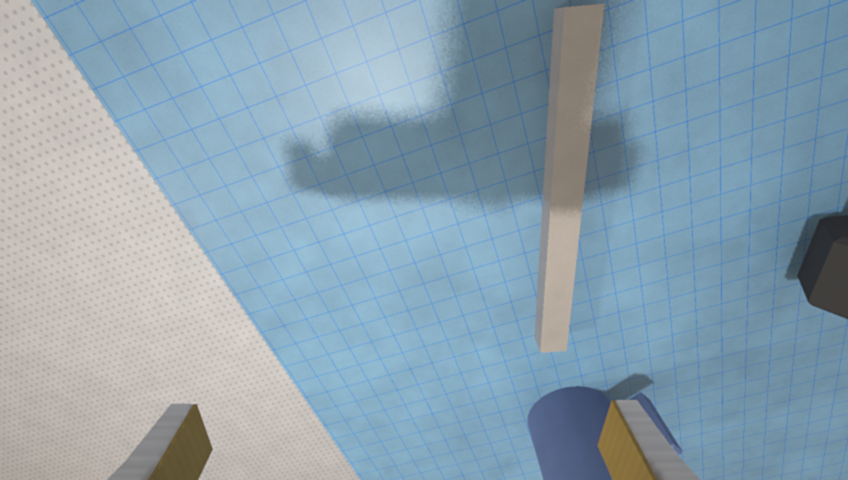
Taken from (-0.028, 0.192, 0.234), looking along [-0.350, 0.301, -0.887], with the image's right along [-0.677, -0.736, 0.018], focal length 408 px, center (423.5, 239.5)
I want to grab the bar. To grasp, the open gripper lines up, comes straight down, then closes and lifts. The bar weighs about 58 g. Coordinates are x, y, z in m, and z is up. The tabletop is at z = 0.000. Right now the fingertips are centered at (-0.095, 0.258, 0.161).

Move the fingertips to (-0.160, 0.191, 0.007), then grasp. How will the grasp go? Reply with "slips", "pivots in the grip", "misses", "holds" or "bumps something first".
holds

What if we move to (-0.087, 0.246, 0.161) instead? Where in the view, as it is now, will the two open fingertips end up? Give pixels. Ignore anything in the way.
(206, 387) and (629, 384)

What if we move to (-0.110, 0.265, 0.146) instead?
(255, 420) and (590, 417)
